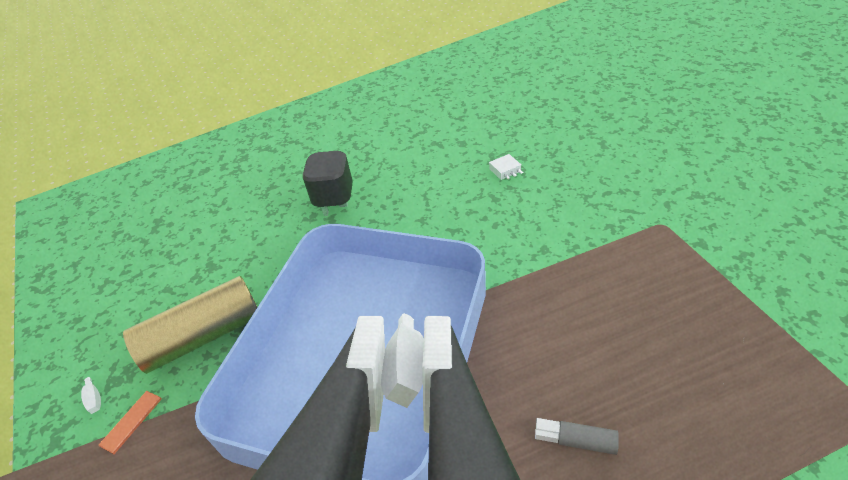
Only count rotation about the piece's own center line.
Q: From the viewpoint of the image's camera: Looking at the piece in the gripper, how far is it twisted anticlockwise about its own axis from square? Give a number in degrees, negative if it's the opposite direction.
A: -31

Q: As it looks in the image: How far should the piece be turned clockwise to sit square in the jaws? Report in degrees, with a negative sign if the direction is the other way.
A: -31

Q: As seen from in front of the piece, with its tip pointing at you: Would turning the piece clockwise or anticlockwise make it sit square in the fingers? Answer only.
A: clockwise
